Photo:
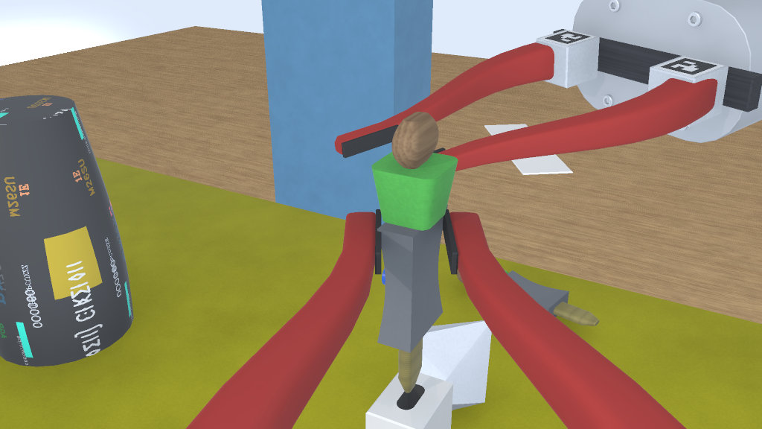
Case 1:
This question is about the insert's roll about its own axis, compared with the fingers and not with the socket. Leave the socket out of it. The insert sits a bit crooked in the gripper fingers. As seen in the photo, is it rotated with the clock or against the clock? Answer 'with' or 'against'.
with

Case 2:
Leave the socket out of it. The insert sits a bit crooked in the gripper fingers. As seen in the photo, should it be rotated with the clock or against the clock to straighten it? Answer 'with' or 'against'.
against
